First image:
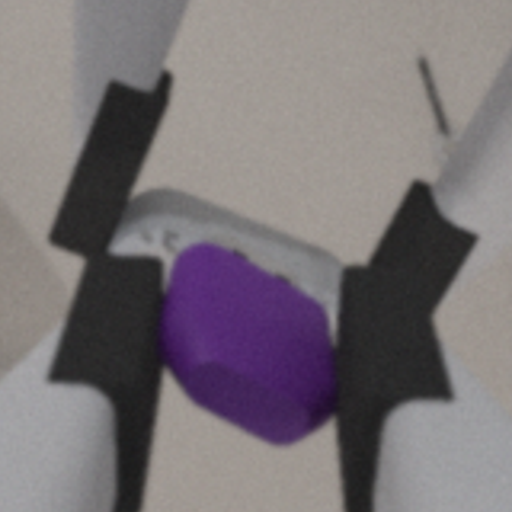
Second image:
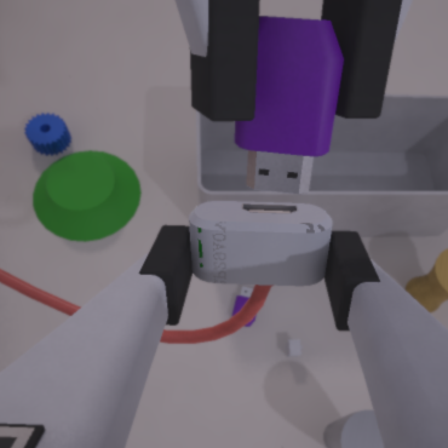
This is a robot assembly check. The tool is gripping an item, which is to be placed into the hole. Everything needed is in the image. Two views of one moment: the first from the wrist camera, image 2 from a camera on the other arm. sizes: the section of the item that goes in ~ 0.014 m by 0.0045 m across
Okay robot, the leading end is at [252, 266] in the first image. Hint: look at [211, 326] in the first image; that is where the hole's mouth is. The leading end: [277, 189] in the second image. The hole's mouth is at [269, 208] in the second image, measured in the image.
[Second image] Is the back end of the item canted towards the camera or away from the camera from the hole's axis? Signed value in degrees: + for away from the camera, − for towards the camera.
1
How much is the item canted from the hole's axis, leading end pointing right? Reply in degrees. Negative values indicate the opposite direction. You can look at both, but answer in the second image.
-2
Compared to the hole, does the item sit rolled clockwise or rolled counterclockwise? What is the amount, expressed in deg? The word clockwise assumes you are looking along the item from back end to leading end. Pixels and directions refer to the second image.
Clockwise, 7°
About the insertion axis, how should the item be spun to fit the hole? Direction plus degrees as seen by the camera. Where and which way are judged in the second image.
CCW 7°
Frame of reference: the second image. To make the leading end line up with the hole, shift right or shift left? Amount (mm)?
Left, 2 mm
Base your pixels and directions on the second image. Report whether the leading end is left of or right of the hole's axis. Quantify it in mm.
Right, 2 mm
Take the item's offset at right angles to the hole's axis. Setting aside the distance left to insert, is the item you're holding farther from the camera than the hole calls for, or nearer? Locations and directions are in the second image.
Nearer
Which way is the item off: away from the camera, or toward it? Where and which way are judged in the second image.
toward
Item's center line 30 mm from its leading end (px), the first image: [247, 390]
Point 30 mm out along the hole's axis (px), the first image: [208, 447]
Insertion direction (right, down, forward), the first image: [0.00, -0.48, 0.88]
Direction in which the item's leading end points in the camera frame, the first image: [0.04, -0.48, 0.88]
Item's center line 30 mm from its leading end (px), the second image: [292, 35]
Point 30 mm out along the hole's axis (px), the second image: [276, 89]
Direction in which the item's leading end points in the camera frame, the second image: [-0.06, 0.85, 0.52]
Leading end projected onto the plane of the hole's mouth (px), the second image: [274, 234]
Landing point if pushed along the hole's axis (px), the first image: [250, 230]
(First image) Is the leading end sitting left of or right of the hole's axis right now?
Right
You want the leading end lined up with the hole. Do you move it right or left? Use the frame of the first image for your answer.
Left
